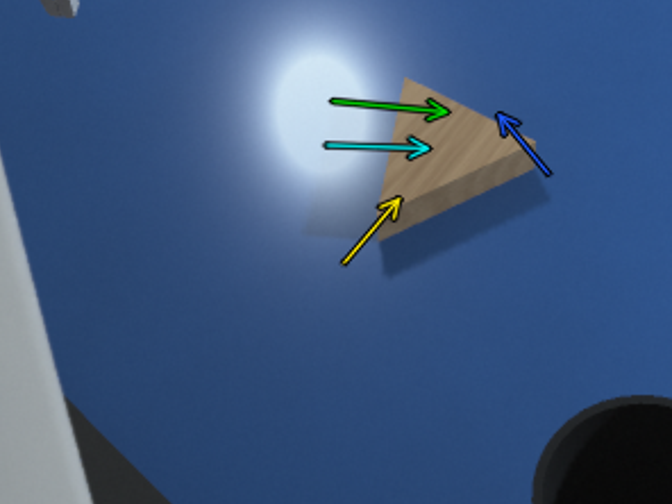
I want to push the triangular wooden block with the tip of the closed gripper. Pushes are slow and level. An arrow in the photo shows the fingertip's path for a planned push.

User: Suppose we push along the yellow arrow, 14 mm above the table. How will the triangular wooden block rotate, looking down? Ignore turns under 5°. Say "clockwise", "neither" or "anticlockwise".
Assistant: neither
